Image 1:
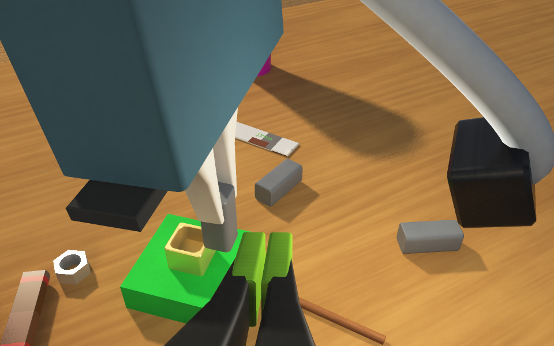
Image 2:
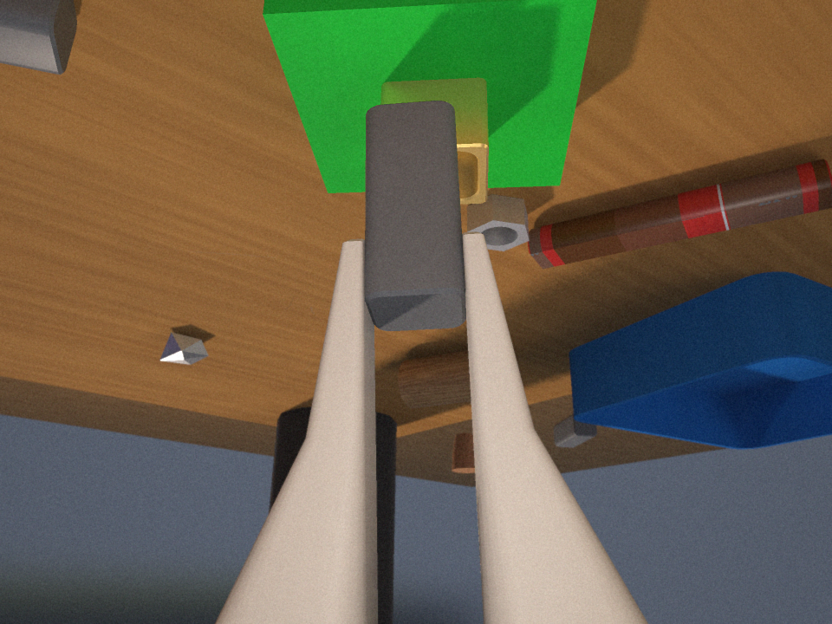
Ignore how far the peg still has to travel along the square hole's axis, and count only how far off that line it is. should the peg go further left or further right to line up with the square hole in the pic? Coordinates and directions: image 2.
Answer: further right

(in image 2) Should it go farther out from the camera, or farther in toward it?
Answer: Farther out from the camera, 15 mm.

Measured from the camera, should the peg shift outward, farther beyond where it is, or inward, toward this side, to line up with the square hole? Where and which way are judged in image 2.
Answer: Outward

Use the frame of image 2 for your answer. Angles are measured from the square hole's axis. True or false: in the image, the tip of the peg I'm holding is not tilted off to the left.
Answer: False
